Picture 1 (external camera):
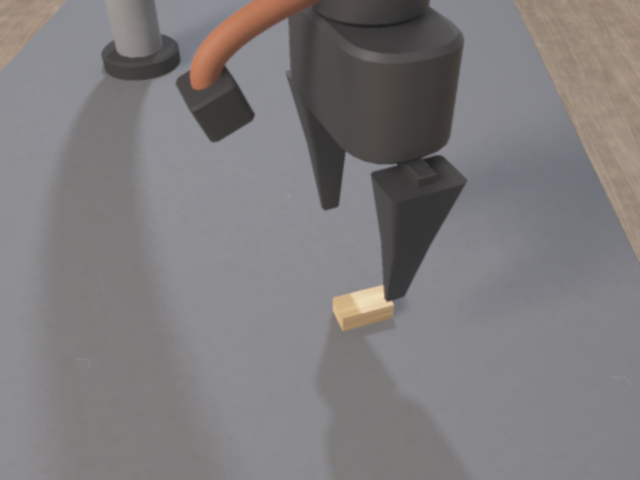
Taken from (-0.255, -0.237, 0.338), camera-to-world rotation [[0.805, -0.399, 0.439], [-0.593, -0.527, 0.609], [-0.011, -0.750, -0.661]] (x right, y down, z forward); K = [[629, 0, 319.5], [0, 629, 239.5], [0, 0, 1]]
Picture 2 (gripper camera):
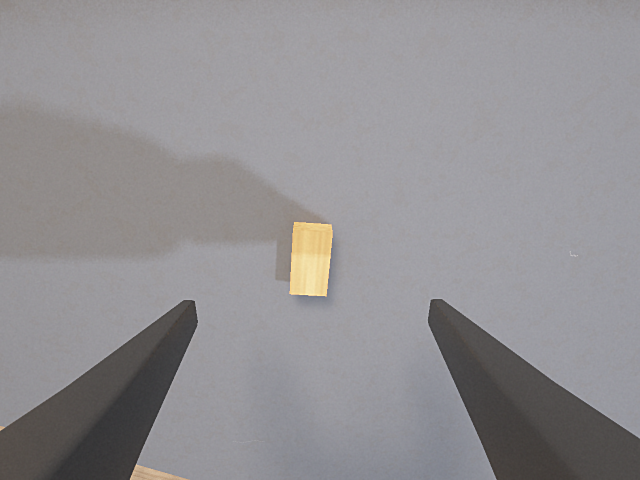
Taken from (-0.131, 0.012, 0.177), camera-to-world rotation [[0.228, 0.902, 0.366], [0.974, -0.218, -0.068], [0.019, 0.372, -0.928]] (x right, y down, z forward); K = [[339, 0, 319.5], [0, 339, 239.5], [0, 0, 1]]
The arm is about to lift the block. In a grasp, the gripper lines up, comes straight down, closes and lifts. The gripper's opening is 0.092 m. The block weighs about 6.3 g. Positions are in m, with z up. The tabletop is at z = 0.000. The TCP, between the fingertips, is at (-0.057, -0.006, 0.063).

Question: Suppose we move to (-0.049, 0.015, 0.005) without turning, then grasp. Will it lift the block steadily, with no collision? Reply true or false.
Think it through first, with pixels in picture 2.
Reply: Open fingertips: (270, 258) and (434, 257)
Their height above the table: 0.005 m
Way in: clear.
The fingers overlap it by 0.008 m from their tips.
Width at the pads: 0.020 m
Once gripped, the pads press on it head-on.
Weight: about 6.3 g
Center of mass: (310, 259), 0.000 m horizontally from the middle of where it's gripped
The pads can hold that.
Answer: true

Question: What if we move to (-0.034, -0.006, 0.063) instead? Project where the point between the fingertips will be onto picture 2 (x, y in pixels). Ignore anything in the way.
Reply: (326, 357)

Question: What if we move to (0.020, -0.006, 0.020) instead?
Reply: (343, 377)
